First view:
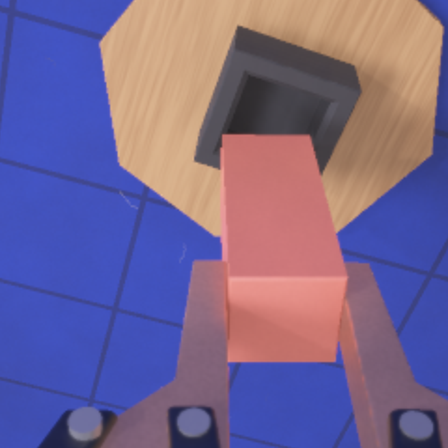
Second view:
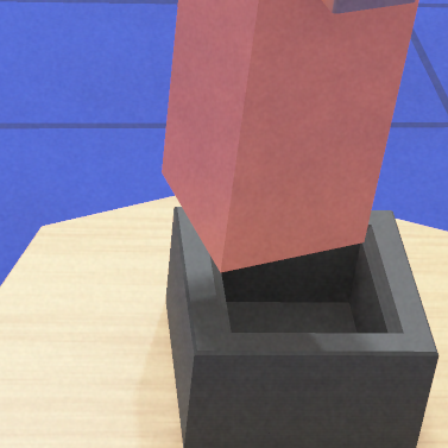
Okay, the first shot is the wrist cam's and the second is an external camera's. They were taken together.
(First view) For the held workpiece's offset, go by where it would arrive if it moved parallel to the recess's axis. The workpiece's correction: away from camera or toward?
Toward the camera.
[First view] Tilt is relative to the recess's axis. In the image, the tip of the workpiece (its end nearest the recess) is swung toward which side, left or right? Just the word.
left
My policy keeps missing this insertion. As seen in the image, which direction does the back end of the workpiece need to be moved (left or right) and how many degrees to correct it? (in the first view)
Left, 5 degrees
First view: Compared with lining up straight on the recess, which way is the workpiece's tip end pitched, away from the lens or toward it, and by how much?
Toward the lens, 2°
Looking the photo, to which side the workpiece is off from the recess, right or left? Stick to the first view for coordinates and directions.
Left
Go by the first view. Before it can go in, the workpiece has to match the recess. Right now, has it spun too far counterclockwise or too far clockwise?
counterclockwise
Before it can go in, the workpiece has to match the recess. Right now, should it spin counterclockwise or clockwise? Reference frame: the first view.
clockwise
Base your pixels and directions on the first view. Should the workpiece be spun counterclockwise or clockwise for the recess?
Clockwise
